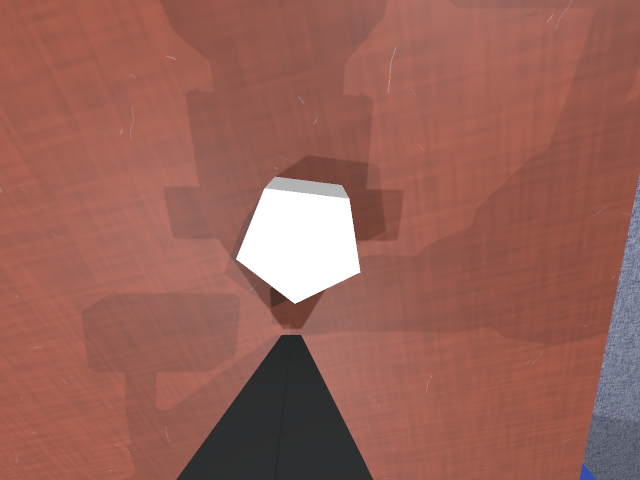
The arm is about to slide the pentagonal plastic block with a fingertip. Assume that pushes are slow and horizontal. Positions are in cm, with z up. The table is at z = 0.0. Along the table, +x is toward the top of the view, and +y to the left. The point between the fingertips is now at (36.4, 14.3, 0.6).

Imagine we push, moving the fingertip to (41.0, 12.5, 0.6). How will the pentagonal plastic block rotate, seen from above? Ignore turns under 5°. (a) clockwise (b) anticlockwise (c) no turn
b
